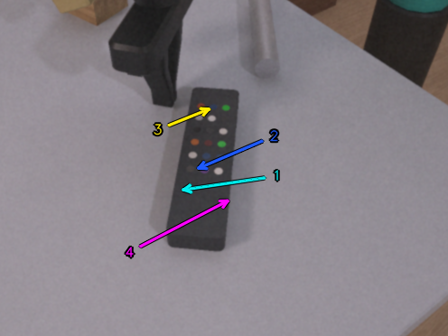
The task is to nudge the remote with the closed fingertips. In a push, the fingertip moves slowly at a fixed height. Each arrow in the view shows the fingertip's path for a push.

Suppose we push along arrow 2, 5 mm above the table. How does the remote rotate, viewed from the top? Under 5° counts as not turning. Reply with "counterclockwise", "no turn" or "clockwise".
no turn
